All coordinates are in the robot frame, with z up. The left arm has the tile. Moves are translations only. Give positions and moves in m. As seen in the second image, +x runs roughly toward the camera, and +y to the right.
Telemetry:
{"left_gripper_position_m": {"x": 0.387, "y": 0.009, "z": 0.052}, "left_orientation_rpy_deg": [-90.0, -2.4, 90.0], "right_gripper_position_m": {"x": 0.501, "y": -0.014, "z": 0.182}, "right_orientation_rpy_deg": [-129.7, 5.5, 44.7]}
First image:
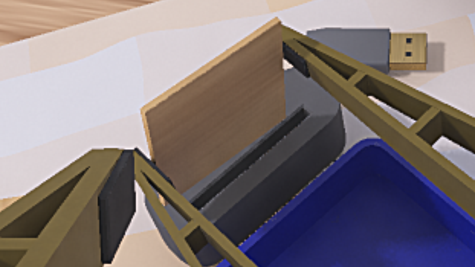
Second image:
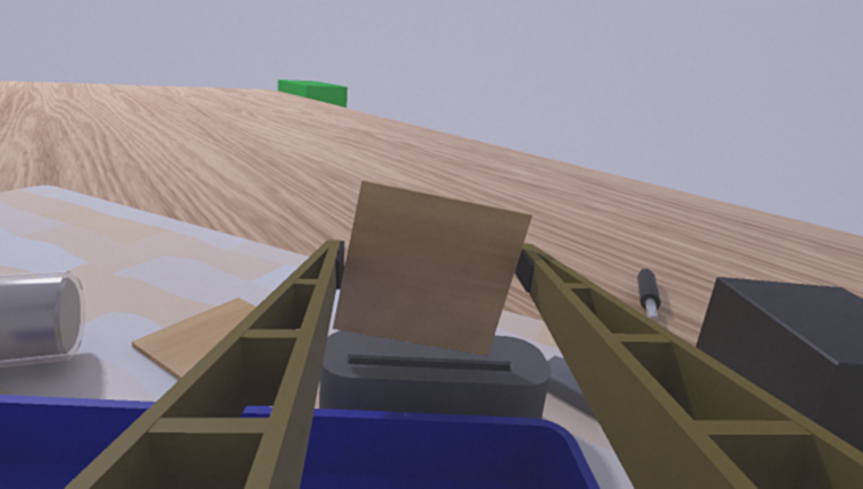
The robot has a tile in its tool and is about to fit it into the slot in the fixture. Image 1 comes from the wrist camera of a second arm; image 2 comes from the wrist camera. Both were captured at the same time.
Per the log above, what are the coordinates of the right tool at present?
{"x": 0.501, "y": -0.014, "z": 0.182}

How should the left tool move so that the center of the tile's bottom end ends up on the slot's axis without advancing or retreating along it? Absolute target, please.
{"x": 0.389, "y": 0.015, "z": 0.052}

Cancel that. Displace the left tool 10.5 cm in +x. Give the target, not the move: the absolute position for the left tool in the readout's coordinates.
{"x": 0.492, "y": 0.009, "z": 0.052}
